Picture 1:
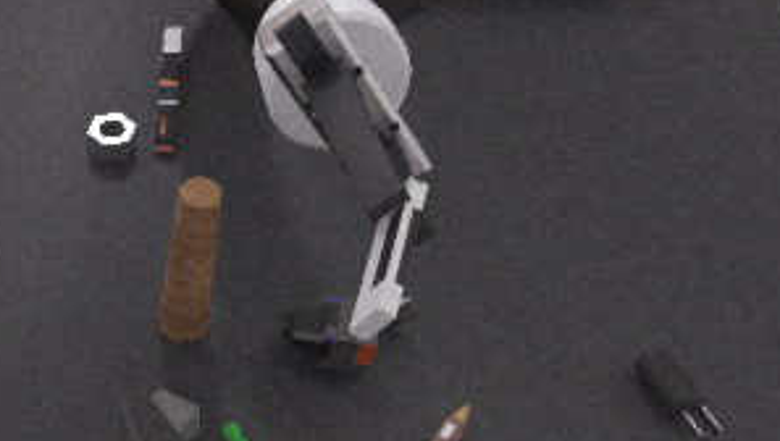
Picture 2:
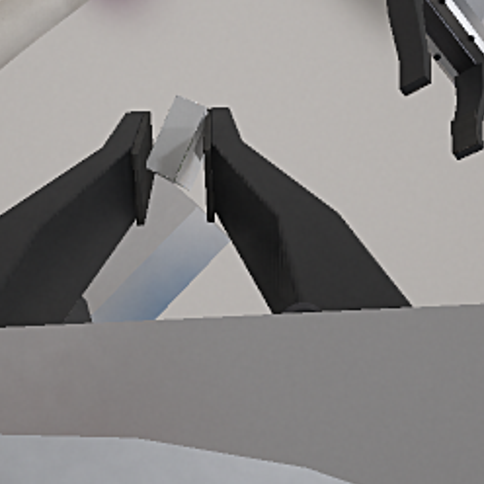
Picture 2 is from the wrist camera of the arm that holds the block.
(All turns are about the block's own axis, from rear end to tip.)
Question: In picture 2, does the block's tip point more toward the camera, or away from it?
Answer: Away
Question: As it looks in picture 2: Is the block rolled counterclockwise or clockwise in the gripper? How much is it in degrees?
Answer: 26° clockwise
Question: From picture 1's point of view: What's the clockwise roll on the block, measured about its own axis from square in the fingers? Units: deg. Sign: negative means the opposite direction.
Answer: -26
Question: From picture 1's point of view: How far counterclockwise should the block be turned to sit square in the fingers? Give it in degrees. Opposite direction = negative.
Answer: -26
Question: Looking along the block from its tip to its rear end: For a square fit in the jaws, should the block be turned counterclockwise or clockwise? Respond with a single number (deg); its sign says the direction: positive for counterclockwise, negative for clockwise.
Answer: -26
